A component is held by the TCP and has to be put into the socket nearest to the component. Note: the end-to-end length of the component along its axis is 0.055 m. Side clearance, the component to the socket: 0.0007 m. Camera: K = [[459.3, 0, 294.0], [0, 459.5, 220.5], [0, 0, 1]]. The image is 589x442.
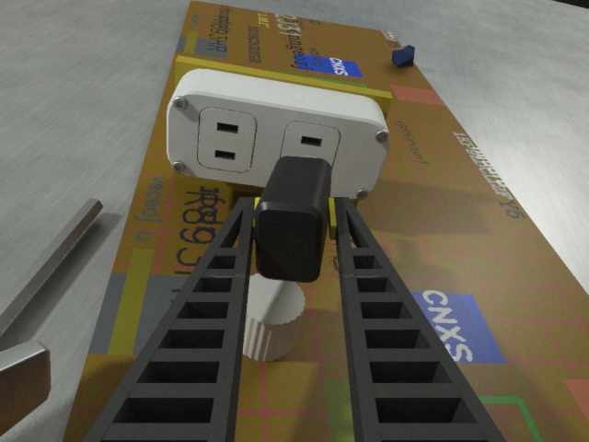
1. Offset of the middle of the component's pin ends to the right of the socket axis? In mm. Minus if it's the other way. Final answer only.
-0.1
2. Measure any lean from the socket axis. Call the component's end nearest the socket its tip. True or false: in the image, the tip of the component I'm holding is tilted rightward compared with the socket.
True
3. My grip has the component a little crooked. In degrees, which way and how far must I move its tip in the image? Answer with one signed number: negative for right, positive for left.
8°
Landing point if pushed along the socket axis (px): (308, 156)
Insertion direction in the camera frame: [0.00, -0.64, 0.77]
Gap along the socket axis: 12.0 mm
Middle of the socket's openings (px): (308, 154)
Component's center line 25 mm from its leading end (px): (300, 201)
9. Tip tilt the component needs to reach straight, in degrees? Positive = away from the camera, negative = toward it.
-10°
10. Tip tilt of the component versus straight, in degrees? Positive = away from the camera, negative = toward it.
+10°
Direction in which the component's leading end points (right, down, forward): [0.14, -0.50, 0.86]
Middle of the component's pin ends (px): (308, 172)
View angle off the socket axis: 31 degrees
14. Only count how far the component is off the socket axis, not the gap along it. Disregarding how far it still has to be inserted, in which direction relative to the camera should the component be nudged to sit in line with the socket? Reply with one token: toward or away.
toward
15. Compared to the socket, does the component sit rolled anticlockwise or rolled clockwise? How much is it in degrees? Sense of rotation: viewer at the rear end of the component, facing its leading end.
10 degrees anticlockwise
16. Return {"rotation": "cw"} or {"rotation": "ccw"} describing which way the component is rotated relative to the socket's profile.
{"rotation": "ccw"}
